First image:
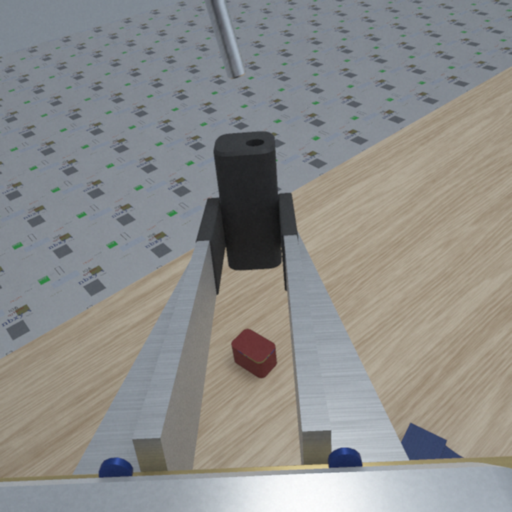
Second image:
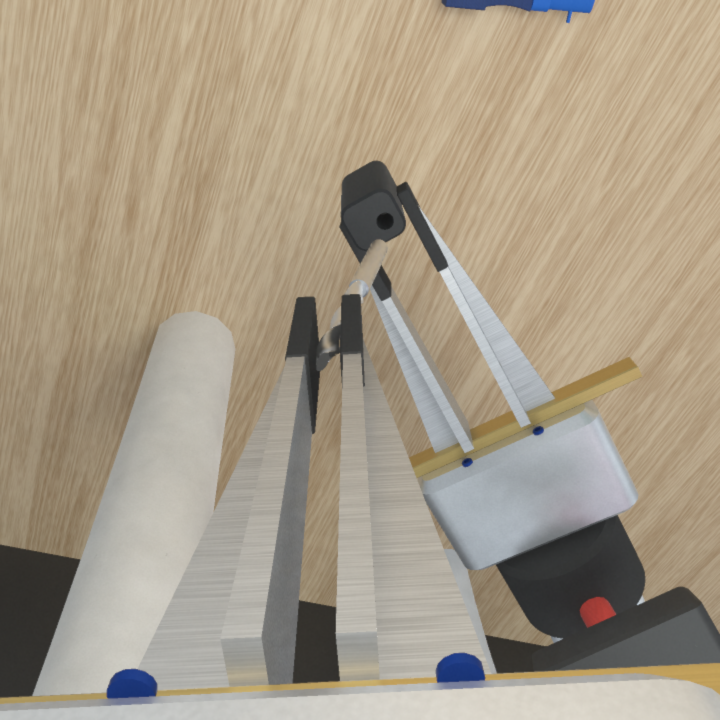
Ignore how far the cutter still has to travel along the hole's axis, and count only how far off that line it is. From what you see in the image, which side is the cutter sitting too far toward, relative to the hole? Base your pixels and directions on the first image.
The left
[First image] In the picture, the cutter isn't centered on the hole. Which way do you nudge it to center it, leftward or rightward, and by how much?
Rightward, 4 mm
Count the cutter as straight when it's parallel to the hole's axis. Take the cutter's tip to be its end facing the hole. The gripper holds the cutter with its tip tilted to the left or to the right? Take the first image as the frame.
The tip is tilted to the right.
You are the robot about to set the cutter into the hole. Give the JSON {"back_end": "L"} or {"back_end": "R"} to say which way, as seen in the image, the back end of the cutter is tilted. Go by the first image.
{"back_end": "L"}
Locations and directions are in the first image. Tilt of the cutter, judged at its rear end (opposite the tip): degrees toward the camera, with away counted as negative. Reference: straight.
-5°
